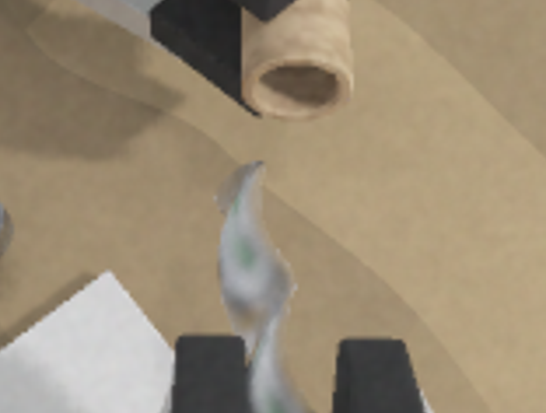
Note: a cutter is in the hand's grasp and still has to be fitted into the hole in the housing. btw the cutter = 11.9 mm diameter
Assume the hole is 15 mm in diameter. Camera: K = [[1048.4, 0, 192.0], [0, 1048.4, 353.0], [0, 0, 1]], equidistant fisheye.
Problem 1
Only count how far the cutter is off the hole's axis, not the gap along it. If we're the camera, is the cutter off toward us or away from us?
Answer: toward us
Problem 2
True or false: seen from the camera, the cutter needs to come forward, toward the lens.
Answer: False
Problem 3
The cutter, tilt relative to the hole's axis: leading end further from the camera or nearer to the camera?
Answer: further
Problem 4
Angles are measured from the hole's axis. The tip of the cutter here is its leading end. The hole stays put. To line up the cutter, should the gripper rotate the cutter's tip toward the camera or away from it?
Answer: Rotate the tip 17° toward the camera.
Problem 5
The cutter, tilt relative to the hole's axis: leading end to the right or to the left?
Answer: left
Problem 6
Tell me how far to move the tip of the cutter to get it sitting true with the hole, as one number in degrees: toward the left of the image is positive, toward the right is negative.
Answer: -7°
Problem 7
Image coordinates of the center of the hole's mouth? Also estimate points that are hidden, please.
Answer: [297, 91]
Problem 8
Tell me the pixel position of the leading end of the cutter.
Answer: [239, 182]
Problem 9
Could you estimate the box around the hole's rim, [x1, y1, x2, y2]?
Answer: [256, 67, 338, 114]
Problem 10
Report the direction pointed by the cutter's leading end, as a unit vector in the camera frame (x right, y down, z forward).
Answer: [-0.09, -0.78, 0.63]
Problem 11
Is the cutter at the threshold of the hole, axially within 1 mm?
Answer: no
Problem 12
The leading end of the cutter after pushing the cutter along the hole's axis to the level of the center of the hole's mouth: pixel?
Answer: [240, 85]
